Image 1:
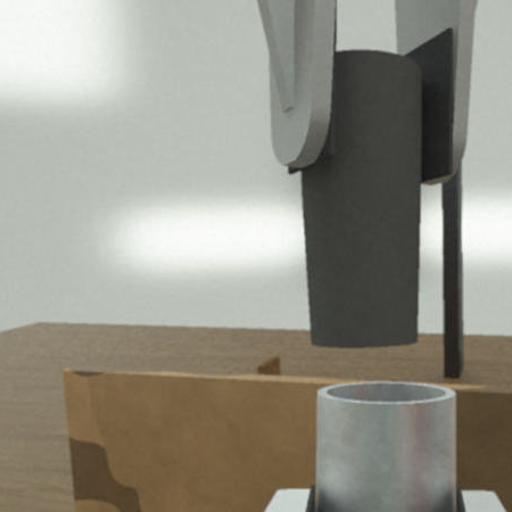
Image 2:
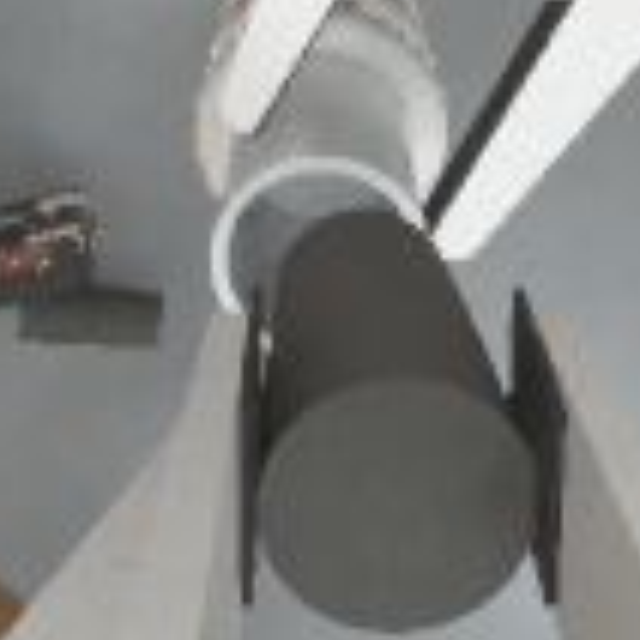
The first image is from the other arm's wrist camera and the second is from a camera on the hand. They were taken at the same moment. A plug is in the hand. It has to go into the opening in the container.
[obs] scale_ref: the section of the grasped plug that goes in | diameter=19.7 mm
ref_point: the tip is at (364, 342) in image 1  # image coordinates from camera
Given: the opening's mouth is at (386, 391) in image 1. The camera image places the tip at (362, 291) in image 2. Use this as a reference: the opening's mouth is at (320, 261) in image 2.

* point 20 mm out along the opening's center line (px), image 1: (387, 273)
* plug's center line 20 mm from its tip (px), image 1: (362, 222)
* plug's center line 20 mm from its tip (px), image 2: (375, 371)
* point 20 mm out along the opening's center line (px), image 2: (320, 334)
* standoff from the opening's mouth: 8.4 mm
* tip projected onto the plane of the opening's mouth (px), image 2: (360, 263)
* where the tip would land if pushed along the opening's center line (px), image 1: (364, 393)
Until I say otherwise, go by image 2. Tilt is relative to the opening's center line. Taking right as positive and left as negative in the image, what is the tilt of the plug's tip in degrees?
-2°
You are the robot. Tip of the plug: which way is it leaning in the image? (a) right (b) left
b
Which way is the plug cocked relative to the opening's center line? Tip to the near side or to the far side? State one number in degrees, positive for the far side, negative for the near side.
0
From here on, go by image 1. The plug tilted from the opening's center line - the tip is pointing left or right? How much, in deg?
2° right
